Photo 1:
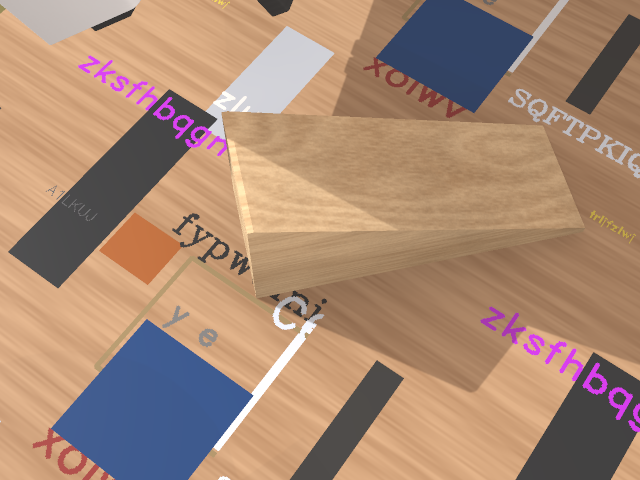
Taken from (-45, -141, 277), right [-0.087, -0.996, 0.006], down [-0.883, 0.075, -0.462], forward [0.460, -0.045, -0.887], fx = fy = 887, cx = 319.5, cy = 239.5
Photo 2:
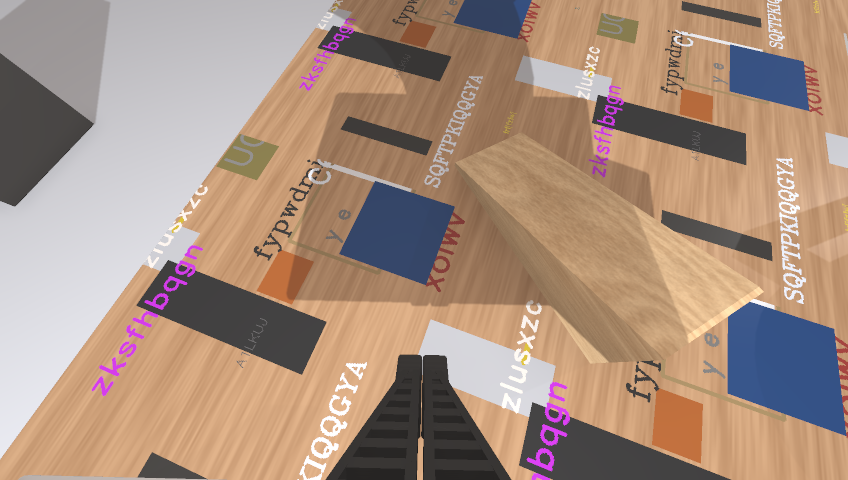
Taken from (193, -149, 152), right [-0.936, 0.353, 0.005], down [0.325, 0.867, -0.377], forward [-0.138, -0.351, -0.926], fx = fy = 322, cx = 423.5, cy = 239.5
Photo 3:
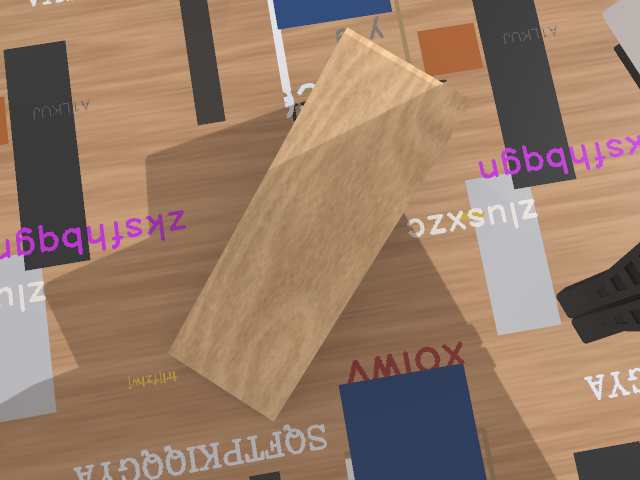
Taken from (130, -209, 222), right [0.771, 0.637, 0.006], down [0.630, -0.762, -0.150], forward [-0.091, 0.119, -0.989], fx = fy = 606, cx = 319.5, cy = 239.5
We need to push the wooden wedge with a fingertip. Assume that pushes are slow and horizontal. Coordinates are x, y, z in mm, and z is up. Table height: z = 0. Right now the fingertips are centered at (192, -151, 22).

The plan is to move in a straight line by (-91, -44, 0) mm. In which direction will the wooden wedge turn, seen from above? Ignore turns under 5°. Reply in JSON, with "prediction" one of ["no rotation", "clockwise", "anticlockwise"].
{"prediction": "clockwise"}

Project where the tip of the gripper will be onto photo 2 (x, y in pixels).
(573, 196)

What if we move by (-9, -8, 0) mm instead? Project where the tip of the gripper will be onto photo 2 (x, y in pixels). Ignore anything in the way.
(435, 334)
